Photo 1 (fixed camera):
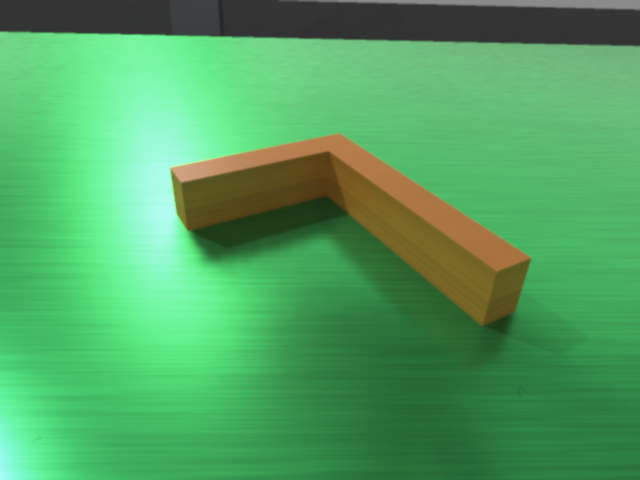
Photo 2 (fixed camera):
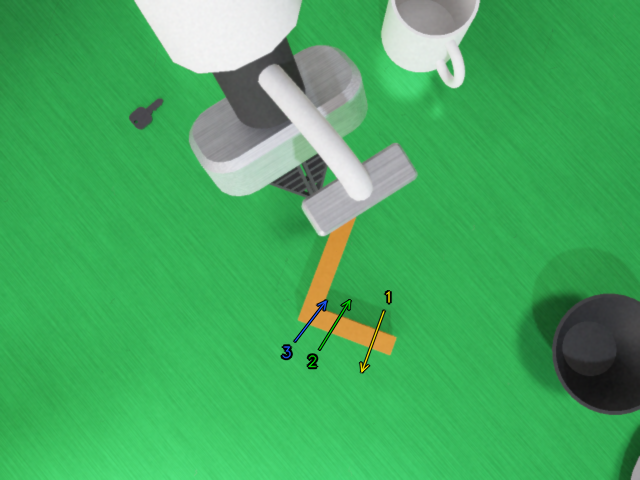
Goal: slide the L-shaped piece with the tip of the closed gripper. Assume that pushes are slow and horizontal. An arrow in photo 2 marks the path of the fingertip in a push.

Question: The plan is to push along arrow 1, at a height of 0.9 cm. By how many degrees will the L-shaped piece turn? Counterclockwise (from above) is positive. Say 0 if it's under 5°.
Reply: -27
